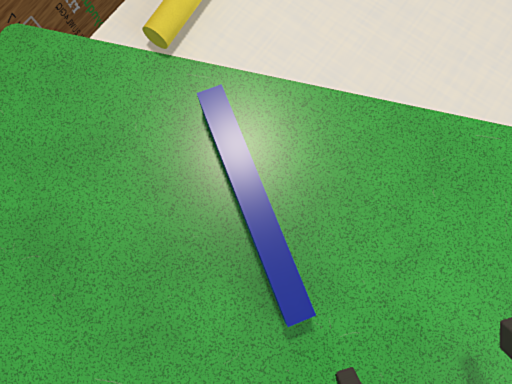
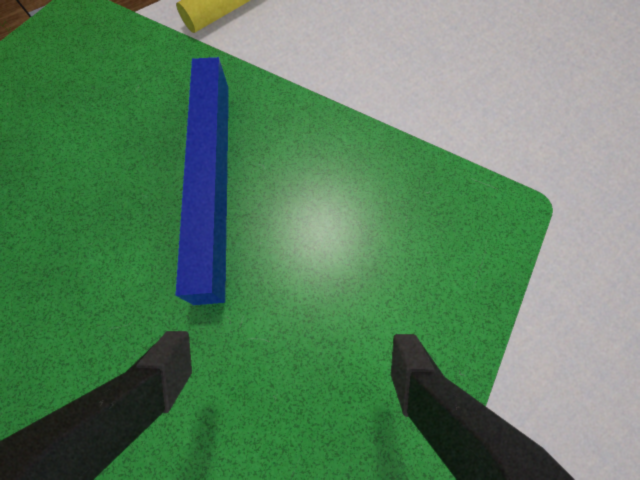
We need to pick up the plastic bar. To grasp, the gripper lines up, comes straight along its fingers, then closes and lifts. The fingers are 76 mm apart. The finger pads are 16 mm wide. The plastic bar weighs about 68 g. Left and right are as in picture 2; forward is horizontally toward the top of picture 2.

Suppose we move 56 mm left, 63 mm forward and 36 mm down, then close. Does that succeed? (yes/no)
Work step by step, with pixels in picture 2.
Open fingertips: (128, 233) and (267, 235)
Their height above the table: 22 mm
Way in: clear.
The fingers overlap it by 11 mm from their tips.
Width at the pads: 19 mm
Once gripped, the pads press on it head-on.
Weight: about 68 g
Center of mass: (207, 171)
The pads can hold that.
Answer: yes

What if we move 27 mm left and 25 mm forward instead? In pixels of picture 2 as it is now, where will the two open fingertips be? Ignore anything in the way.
(133, 286) and (320, 289)

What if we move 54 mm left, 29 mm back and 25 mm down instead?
(73, 428) and (256, 431)
